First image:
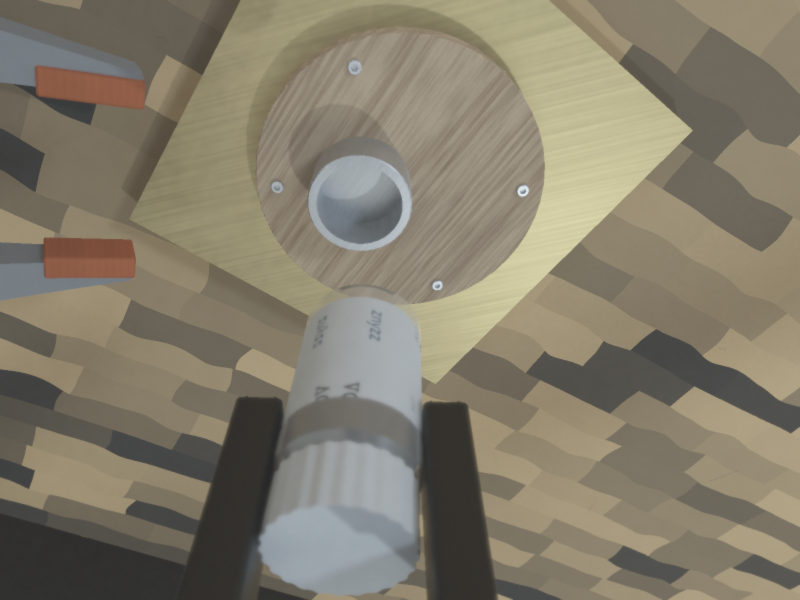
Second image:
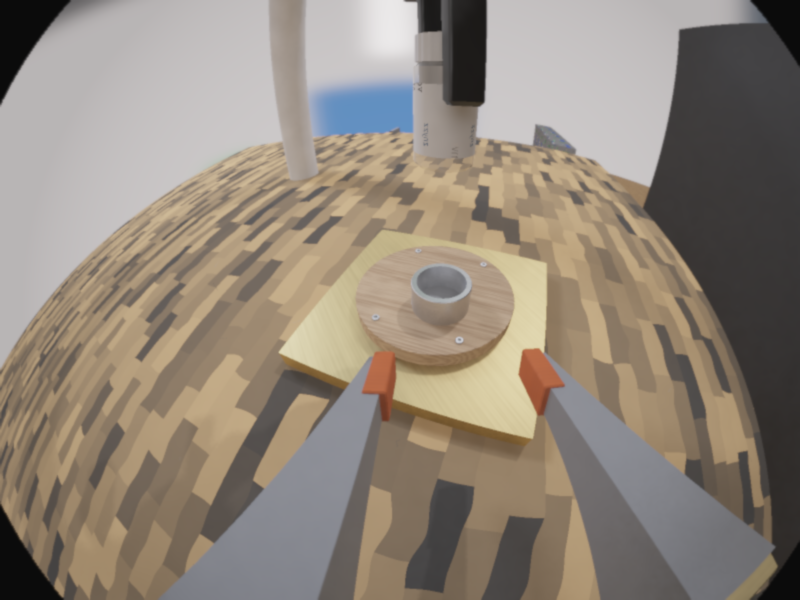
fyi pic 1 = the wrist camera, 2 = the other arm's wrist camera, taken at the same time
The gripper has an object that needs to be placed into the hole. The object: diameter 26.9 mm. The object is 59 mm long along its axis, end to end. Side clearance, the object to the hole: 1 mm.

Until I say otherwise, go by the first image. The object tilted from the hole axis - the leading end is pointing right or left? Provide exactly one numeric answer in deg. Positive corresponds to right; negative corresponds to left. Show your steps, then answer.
Leading end at (364, 325)
50 mm back along its center line: (344, 505)
If it were straight, that would be at (353, 504)
The difference has a component of 9.1 px left
At about 5.88 px/mm, that's 9.1 / 5.88 = 1.5 mm
Its back end leans asin(1.5 / 50) = 2° that way, so its leading end points right
Answer: 2
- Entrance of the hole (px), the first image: (359, 206)
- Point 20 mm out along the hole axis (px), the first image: (357, 234)
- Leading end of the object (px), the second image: (443, 164)
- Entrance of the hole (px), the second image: (441, 281)
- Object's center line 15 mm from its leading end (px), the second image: (444, 133)
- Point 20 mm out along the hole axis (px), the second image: (443, 252)
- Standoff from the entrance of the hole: 66.3 mm
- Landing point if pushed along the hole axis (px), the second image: (439, 277)
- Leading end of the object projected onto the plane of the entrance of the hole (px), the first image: (371, 205)
